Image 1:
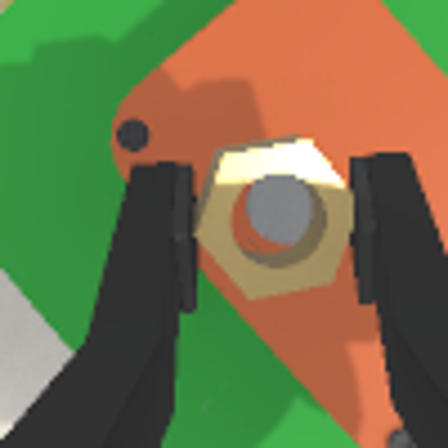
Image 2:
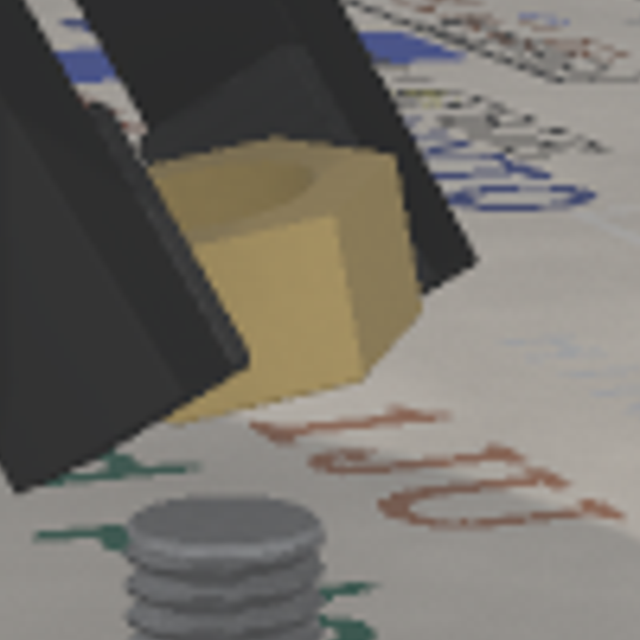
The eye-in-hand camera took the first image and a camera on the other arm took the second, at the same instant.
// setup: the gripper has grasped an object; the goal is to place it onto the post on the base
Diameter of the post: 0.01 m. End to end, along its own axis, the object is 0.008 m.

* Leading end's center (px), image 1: (267, 209)
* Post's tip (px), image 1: (286, 204)
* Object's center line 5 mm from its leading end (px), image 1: (273, 215)
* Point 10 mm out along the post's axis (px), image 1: (287, 206)
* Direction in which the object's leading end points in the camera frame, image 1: [-0.24, -0.12, 0.97]
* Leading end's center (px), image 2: (242, 359)
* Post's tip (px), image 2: (224, 519)
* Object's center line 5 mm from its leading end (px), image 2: (223, 263)
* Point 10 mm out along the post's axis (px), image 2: (224, 320)
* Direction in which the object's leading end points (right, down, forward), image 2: [0.16, 0.94, 0.30]
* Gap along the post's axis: 7.5 mm
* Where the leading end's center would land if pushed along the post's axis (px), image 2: (242, 507)
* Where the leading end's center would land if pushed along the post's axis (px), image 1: (267, 207)

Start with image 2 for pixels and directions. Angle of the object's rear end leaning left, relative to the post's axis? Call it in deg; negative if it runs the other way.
10

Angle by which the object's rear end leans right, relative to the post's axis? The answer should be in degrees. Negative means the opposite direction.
-10

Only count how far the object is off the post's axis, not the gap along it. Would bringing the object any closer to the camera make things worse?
No

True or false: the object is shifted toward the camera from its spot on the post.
False

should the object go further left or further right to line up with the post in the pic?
further left

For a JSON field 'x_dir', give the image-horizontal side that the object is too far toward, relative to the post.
right

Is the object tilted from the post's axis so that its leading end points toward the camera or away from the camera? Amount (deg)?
Away, 4°

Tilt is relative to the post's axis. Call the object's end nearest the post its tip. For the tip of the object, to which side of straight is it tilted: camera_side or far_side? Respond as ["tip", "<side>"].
["tip", "far_side"]
